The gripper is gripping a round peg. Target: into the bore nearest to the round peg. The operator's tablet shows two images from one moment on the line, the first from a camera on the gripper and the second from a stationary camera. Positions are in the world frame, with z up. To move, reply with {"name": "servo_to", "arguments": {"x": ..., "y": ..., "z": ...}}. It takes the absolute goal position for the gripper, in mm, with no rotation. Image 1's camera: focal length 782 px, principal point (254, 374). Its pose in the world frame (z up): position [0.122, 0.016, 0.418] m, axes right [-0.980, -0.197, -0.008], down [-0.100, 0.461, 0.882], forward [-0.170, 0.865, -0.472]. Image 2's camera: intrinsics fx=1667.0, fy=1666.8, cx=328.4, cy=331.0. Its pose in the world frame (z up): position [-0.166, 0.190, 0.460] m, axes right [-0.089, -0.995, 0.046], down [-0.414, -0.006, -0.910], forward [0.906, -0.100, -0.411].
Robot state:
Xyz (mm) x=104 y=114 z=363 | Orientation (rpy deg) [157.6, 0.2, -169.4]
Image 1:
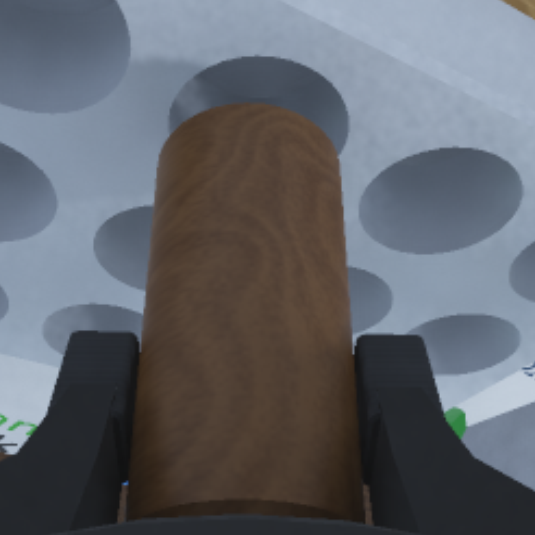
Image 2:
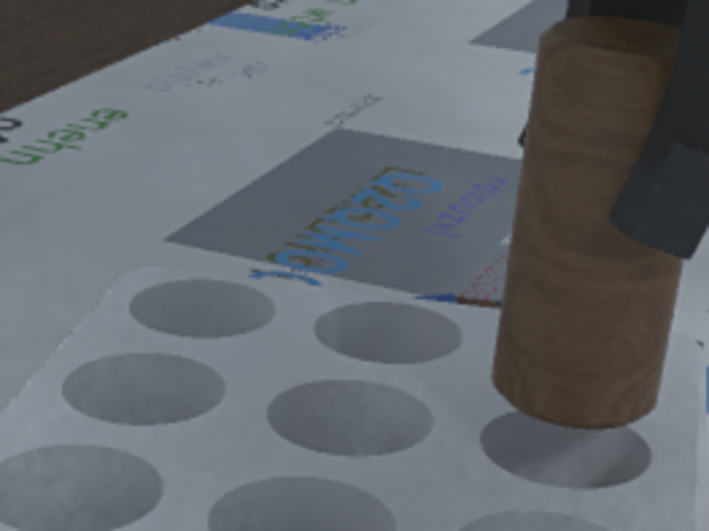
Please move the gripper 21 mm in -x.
{"name": "servo_to", "arguments": {"x": 83, "y": 114, "z": 363}}

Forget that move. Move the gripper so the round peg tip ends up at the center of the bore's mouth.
{"name": "servo_to", "arguments": {"x": 102, "y": 115, "z": 353}}

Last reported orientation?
[157.6, 0.2, -169.4]
